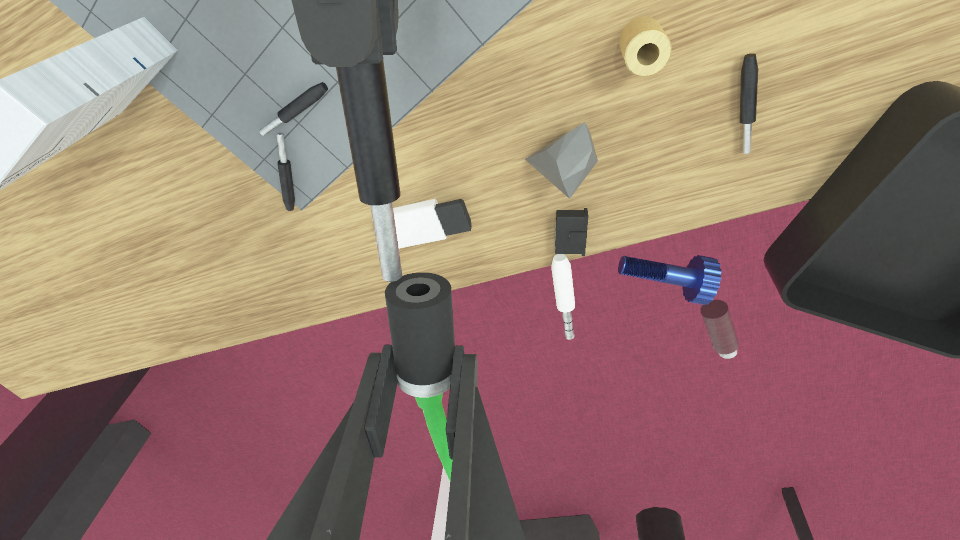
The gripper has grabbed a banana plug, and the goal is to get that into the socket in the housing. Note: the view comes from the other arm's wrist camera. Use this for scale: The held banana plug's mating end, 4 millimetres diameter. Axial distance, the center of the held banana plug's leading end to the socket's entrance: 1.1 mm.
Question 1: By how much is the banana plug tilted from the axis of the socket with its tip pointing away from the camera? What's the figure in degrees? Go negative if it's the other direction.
3
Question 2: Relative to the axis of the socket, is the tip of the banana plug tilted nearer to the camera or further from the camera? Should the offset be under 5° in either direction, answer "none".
none
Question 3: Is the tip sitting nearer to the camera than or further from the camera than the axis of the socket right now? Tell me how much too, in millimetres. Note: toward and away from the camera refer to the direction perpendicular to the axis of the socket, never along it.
further, 3.7 mm
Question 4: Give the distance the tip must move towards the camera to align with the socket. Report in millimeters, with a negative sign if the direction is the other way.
3.7
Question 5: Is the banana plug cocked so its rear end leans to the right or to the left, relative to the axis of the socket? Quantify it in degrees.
left, 1°
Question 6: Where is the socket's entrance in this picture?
(418, 289)
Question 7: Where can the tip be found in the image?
(392, 278)
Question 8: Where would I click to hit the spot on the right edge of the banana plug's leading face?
(399, 277)
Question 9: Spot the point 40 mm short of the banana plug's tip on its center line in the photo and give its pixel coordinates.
(360, 67)
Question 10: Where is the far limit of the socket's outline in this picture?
(417, 283)
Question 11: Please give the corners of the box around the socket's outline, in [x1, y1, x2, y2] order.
[406, 283, 430, 296]
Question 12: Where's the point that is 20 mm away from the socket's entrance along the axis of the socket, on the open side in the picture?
(408, 194)
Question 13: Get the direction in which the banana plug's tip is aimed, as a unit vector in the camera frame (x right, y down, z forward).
[0.04, 0.82, 0.57]
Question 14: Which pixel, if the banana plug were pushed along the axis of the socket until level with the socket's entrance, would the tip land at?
(393, 282)
